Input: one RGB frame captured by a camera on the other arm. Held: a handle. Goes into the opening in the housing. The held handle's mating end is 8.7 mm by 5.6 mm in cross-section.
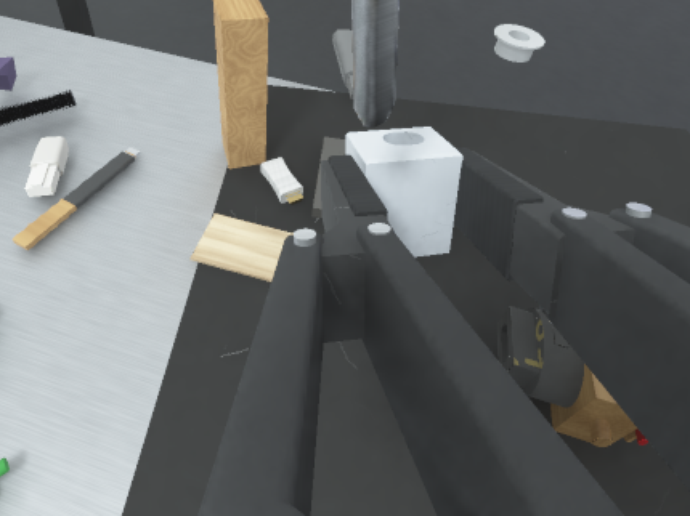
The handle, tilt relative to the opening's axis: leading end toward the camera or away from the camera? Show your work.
If it were straight, the handle would be seen about 69° from end-on
It's seen about 54° from end-on
Its back end leans 69 - 54 = 15° toward the camera, so its leading end points away from the camera
Answer: away

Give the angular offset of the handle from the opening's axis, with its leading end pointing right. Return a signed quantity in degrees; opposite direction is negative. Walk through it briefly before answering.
Leading end at [374, 120]
10 mm back along its center line: [374, 77]
If it were straight, that would be at [377, 72]
The difference has a component of 1.4 px left
At about 5.31 px/mm, that's 1.4 / 5.31 = 0.3 mm
Its back end leans asin(0.3 / 10) = 2° that way, so its leading end points right
Answer: 2

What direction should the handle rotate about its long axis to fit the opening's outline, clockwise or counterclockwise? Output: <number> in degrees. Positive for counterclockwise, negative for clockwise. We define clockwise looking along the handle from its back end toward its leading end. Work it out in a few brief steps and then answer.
Across its leading end, its midline runs from [364, 125] to [384, 116]
Matched to the opening, that would run from [361, 123] to [386, 118]
So it's rolled about 22° counterclockwise
Answer: -22

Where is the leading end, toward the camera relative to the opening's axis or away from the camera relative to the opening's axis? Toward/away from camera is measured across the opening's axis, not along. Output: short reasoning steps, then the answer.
Leading end at [374, 120], opening at [403, 138]
Gap along the axis ≈ 24.4 mm
Pushed straight in, it lands at [368, 223]
Its miss has a component of 85.0 px toward the camera
Scale that way ≈ 1.7 px/mm
Offset = 85.0 / 1.7 = 50.0 mm
Answer: toward

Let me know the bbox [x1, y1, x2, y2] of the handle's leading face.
[362, 114, 386, 127]

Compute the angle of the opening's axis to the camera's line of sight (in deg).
67 degrees

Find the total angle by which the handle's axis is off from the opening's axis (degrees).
15 degrees
